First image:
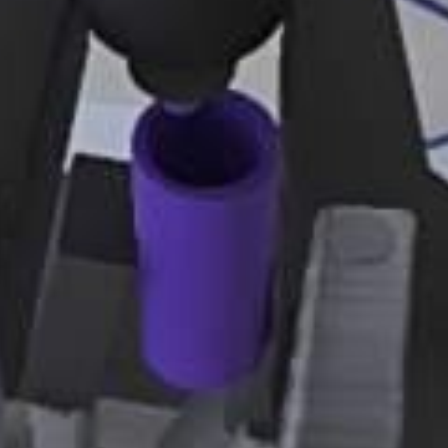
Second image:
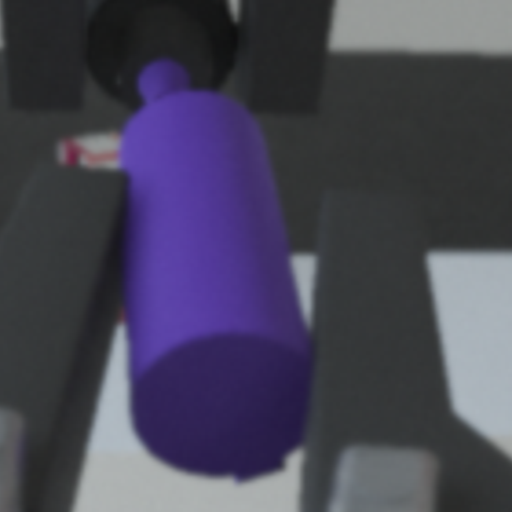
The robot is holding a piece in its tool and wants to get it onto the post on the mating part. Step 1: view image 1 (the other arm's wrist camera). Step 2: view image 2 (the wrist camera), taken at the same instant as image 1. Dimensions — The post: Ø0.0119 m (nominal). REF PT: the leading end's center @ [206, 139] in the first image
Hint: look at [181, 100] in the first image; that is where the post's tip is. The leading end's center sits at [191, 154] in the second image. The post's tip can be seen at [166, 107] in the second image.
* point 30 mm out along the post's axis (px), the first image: [180, 262]
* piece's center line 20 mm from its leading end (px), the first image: [204, 247]
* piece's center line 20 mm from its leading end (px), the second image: [205, 260]
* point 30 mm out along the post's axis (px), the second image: [179, 264]
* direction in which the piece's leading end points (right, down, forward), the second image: [-0.11, -0.54, 0.83]
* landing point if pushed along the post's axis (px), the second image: [187, 119]
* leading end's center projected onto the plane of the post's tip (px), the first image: [207, 91]
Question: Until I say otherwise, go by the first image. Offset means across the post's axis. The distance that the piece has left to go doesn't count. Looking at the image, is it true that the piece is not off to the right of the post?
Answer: No
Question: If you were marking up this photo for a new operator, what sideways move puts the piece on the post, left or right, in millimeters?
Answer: Left, 3 mm
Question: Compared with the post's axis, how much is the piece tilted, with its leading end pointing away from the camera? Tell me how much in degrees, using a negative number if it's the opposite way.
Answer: +1
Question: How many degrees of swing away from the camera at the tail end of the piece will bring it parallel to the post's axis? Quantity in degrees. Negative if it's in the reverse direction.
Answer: +1
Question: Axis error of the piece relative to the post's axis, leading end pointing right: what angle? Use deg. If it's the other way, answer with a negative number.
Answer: 0
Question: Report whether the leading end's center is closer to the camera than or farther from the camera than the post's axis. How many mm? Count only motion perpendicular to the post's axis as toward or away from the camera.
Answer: 1 mm farther
